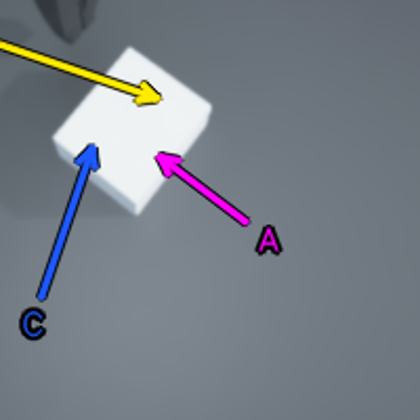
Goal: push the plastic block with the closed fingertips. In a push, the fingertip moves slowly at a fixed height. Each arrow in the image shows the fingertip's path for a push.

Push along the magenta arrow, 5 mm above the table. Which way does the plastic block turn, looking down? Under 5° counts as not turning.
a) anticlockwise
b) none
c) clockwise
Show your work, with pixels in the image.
The push goes from [245, 221] to [160, 157].
In the image, it goes mostly left.
The center of mass is at [132, 131]. Projected to the push's height, it's at [132, 136].
The push's line passes through the center of mass.
Pushing left, through the center of mass, slides it with almost no turn.
Answer: b
